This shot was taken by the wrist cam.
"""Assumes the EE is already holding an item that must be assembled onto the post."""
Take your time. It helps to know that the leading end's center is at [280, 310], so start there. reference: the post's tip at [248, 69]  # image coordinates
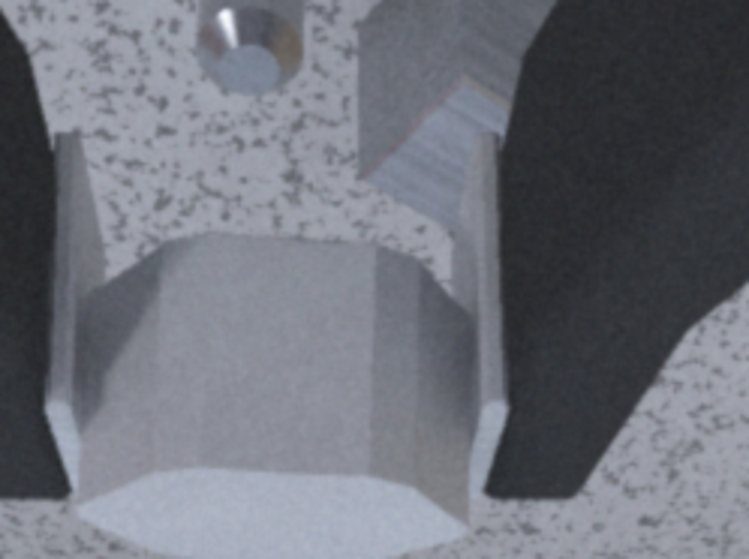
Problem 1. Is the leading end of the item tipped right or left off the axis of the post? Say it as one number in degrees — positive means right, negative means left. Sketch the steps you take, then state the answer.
Leading end at [280, 310]
10 mm back along its center line: [275, 453]
If it were straight, that would be at [276, 430]
The difference has a component of 0.1 px right
At about 15.1 px/mm, that's 0.1 / 15.1 = 0.0 mm
Its tail end leans asin(0.0 / 10) = 0° that way
Answer: 0
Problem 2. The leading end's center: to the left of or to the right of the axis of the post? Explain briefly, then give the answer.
Leading end at [280, 310], post at [248, 69]
Gap along the axis ≈ 22.7 mm
Pushed straight on, it lands at [288, 70]
Its miss has a component of 39.6 px right
Scale that way ≈ 13.5 px/mm
Offset = 39.6 / 13.5 = 2.9 mm
Answer: right
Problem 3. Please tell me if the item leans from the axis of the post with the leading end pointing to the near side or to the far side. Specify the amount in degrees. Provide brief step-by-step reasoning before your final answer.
If it were straight, the item would be seen about 49° from end-on
It's seen about 68° from end-on
Its tail end leans 68 - 49 = 19° to the far side, so its leading end points to the near side
Answer: near side, 19 deg
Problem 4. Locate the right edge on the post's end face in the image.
[279, 71]
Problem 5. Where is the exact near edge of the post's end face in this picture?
[249, 44]
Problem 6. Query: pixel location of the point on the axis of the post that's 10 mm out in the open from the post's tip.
[244, 170]
